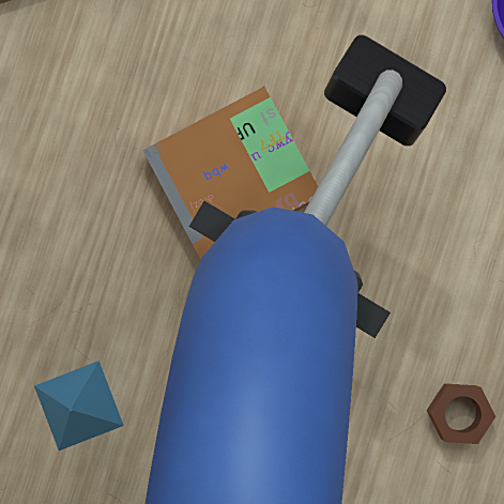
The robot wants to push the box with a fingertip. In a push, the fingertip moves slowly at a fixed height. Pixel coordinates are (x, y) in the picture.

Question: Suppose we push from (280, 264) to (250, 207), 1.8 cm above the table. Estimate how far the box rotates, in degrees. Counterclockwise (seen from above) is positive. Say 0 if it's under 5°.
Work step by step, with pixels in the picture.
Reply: In the picture, it goes mostly up.
The center of mass is at (233, 174).
The push's line passes through the center of mass.
Pushing up, through the center of mass, slides it with almost no turn.
Answer: 0
